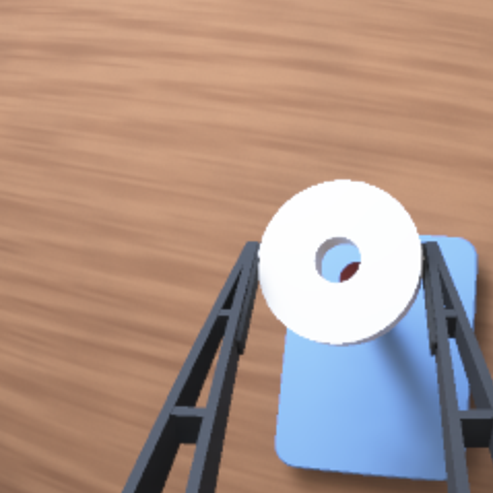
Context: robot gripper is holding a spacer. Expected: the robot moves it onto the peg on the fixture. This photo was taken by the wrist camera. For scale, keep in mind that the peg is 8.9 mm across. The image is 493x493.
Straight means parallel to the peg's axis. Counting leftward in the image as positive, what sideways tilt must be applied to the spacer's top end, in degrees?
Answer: -5°
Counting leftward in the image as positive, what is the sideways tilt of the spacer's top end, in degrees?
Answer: 5°
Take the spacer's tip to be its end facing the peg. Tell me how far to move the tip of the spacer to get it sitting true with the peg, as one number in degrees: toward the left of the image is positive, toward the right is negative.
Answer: 5°
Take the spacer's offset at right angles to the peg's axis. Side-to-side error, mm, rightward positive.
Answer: -2.9 mm
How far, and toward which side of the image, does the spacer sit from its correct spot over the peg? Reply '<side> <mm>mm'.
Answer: left 2.9mm
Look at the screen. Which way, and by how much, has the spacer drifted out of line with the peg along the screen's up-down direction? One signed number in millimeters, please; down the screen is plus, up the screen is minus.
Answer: -2.4 mm
